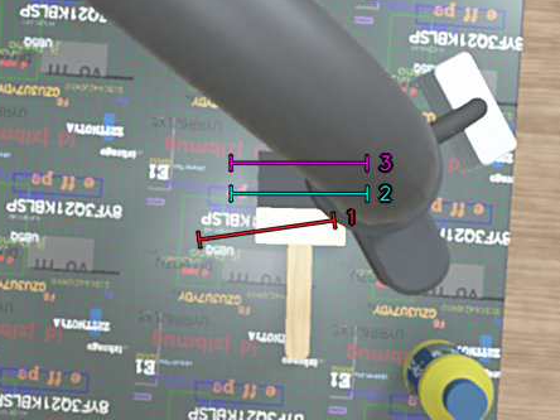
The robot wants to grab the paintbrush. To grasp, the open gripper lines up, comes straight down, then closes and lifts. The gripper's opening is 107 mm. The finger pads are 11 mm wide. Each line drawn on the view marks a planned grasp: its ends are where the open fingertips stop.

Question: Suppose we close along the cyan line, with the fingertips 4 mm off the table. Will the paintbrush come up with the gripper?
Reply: Yes.
